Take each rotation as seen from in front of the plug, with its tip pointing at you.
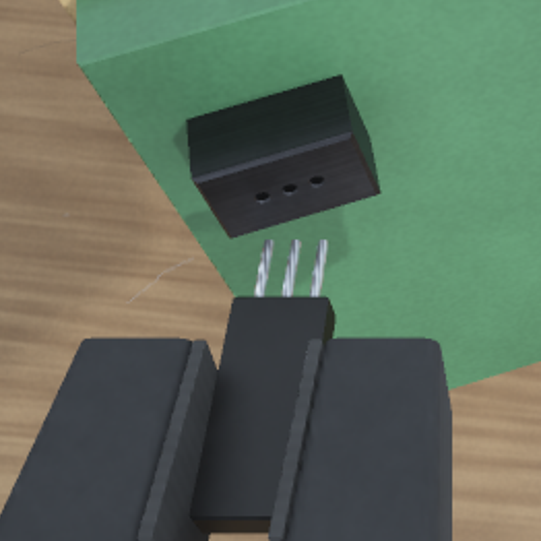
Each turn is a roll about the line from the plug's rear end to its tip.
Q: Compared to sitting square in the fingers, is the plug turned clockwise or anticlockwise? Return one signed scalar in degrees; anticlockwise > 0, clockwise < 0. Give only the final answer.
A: 0
